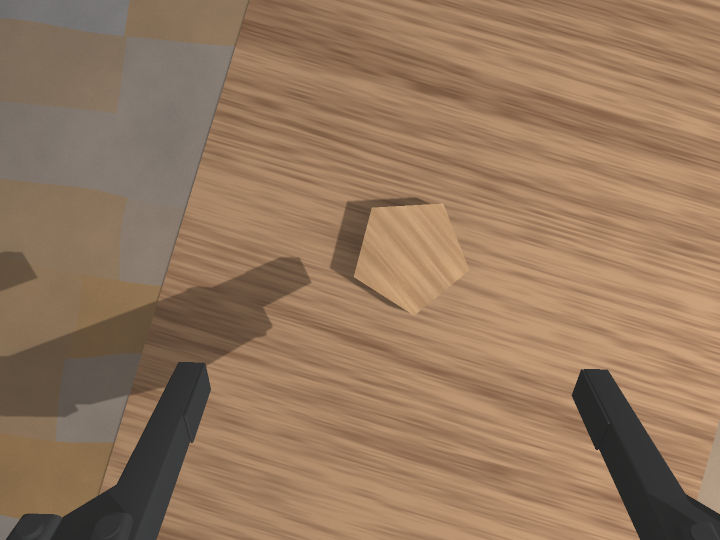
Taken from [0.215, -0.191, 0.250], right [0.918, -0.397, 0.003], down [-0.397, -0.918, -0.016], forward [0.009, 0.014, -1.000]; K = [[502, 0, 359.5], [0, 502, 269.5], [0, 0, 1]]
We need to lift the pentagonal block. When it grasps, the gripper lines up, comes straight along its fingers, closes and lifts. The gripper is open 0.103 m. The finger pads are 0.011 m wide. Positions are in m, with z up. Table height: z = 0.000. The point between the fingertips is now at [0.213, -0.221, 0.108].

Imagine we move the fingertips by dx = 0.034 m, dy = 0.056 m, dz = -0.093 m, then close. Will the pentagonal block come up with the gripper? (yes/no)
no

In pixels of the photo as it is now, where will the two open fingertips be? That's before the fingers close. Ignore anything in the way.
[288, 197] and [509, 201]

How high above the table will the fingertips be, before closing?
0.016 m
